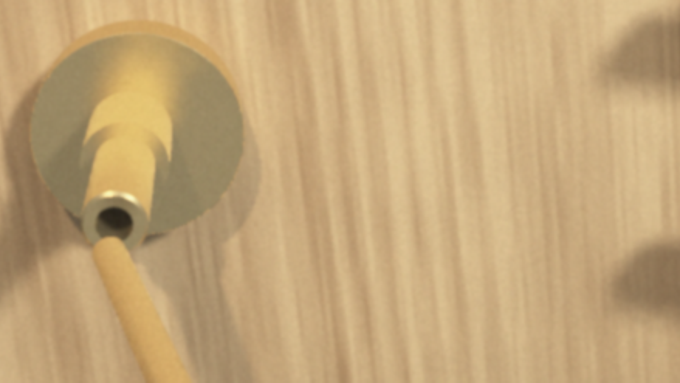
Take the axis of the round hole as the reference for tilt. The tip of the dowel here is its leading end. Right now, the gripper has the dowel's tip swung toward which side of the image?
Left

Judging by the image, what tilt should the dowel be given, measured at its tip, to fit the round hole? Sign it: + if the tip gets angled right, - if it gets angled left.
16.6°
